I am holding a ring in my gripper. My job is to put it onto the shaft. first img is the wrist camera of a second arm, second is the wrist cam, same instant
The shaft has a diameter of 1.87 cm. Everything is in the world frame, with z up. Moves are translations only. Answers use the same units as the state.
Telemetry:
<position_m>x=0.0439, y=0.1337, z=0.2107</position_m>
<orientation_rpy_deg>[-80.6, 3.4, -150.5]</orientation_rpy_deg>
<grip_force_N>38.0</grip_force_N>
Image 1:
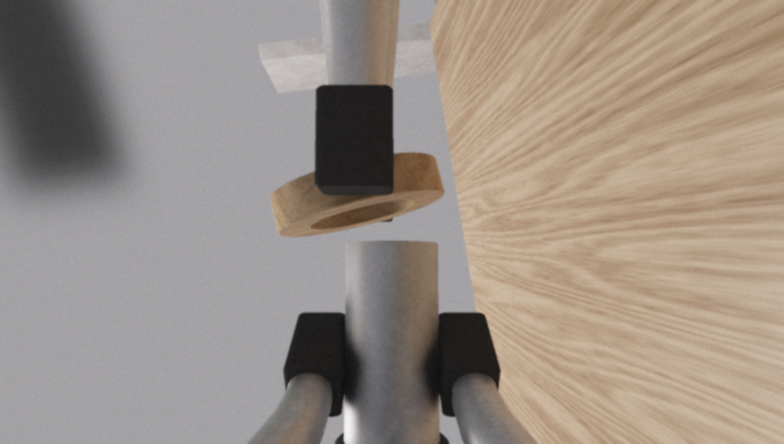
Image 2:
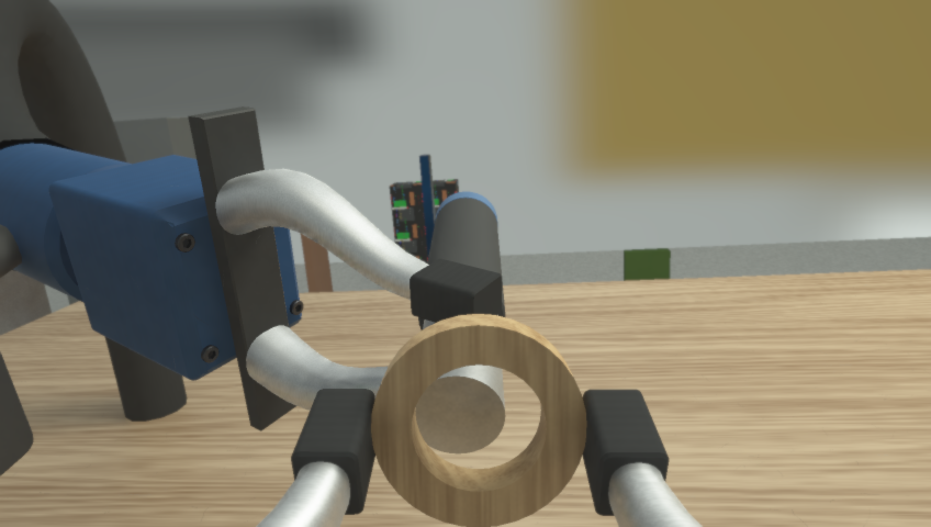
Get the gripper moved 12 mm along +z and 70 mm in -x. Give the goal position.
x=-0.0261, y=0.1337, z=0.2227
